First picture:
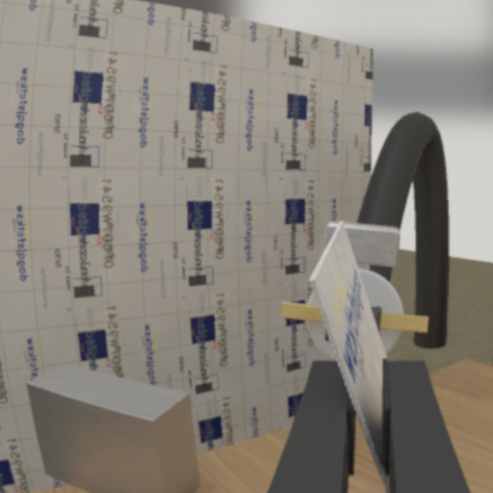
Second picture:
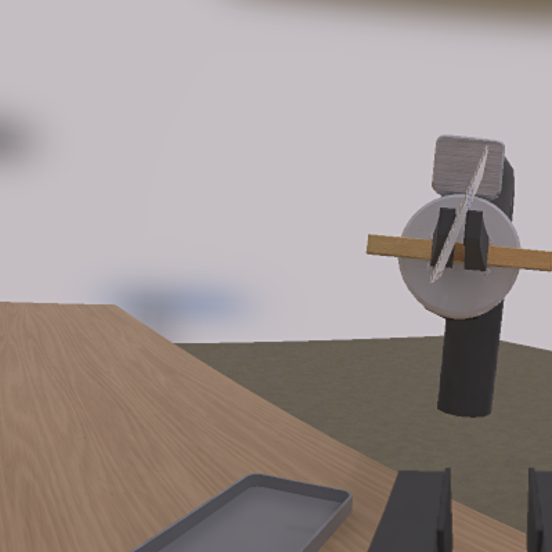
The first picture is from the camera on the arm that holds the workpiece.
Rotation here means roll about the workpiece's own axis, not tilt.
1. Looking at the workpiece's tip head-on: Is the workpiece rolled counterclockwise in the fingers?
no
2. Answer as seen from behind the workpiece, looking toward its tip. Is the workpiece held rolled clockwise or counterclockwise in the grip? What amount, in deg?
counterclockwise, 17°
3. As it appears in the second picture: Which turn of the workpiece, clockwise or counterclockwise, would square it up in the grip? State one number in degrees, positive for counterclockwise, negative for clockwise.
17
